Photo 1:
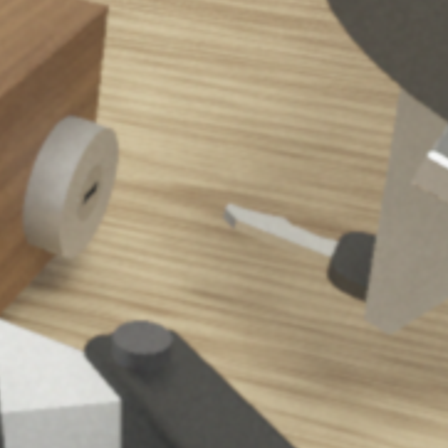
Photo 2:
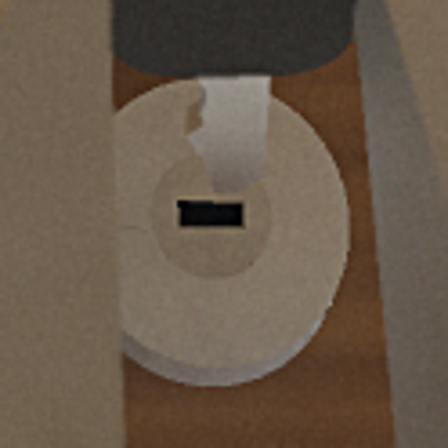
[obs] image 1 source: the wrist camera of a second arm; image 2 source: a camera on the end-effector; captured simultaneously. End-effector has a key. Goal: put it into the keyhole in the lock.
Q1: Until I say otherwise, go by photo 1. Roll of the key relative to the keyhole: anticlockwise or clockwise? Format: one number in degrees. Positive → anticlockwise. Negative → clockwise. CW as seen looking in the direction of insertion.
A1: 0
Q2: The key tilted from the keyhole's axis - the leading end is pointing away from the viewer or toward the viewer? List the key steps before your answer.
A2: If it were straight, the key would be seen about 77° from end-on
It's seen about 83° from end-on
Its tail end leans 83 - 77 = 6° away from the viewer, so its leading end points toward the viewer
So: toward
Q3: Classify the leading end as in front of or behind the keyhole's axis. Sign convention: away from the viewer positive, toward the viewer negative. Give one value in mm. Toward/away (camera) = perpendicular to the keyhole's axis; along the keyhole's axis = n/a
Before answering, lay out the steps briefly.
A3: Photo 1: leading end at x=225, y=210, keyhole at x=90, y=192
Photo 2: leading end at x=223, y=179, keyhole at x=211, y=214
Let g be the gap along the axis, d the offset away from photo 1's camera, and s the offset downward in photo 1
s ≈ -5.0 mm
In photo 1 it looks 26.1 mm out along the axis: 0.95 g + 0.31 d = 26.1
In photo 2 it looks 0.5 mm across the axis (right is positive): -0.94 d + 0.34 s = 0.5
Solving: g = 28.2 mm, d = -2.3 mm
So: -2.3
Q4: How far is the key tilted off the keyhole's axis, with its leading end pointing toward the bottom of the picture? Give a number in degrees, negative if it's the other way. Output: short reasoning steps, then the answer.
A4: Leading end at x=225, y=210
20 mm back along its center line: x=325, y=250
If it were straight, that would be at x=326, y=243
The difference has a component of 7.1 px toward the bottom of the picture
At about 5.22 px/mm, that's 7.1 / 5.22 = 1.4 mm
Its tail end leans asin(1.4 / 20) = 4° that way, so its leading end points toward the top of the picture
So: -4
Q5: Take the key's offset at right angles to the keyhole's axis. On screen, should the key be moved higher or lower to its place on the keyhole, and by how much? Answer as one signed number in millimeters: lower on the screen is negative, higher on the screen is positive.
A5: -5.0 mm
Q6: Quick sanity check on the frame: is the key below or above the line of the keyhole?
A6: Above
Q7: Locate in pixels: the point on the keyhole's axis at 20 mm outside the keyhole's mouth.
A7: x=181, y=222
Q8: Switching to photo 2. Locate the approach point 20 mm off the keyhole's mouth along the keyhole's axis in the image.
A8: x=223, y=147
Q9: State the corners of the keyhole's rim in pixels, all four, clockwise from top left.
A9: x=177, y=201, x=243, y=201, x=244, y=228, x=178, y=227
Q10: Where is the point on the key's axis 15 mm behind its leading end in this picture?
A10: x=225, y=97
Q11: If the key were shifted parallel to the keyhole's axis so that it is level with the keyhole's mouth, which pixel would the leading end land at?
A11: x=205, y=271
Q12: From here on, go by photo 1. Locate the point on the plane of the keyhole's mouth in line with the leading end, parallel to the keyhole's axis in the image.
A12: x=94, y=168
